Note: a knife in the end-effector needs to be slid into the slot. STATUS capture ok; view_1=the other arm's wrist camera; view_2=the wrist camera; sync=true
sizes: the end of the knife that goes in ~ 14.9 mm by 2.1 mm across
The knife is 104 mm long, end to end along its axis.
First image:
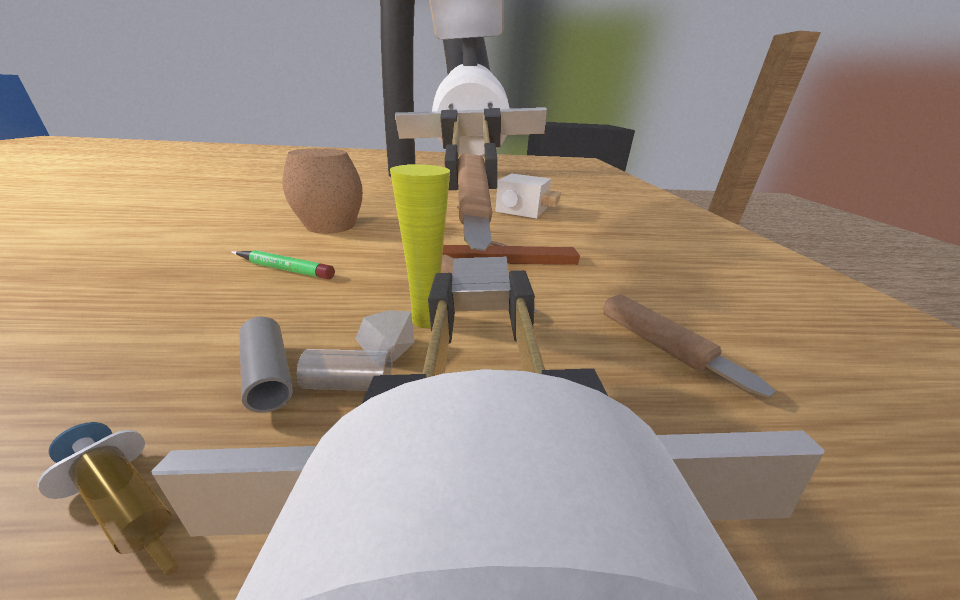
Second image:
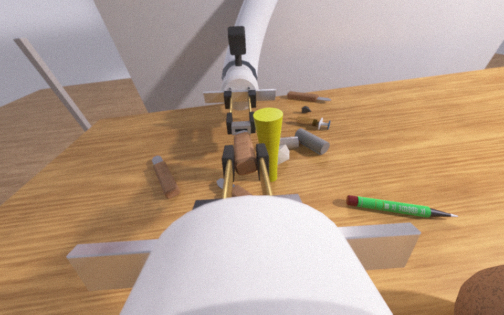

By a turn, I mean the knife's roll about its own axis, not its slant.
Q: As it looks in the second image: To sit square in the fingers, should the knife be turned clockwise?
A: yes
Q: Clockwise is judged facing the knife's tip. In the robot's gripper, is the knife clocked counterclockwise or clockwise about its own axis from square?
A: clockwise
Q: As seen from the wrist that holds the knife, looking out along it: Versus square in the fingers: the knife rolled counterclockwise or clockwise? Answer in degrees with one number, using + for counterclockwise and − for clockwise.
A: 13
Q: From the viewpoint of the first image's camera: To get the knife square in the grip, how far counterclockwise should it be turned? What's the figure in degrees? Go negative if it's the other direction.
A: 13
